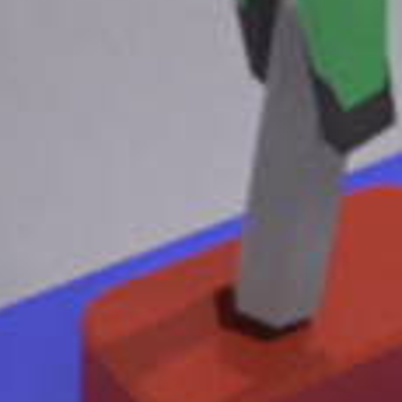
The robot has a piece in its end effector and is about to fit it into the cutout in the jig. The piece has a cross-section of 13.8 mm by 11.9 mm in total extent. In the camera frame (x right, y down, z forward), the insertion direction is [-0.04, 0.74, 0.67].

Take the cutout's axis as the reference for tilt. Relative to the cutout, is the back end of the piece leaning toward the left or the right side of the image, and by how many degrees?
Toward the right side, 3 degrees
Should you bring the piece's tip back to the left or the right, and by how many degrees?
The right, 3°
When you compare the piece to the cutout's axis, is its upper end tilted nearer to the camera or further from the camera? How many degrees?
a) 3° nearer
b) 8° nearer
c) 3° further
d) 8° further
c
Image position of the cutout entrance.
[260, 307]
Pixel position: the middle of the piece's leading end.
[273, 299]
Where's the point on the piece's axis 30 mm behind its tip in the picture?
[304, 135]
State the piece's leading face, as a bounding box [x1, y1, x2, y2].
[237, 274, 311, 325]
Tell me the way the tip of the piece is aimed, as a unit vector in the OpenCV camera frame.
[-0.09, 0.76, 0.64]
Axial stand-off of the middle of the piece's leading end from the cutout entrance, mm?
2.0 mm
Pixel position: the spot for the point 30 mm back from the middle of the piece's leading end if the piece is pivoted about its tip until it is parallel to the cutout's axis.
[292, 139]
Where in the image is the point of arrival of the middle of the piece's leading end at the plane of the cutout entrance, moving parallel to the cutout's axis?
[272, 309]
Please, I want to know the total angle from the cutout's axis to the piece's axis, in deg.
4°
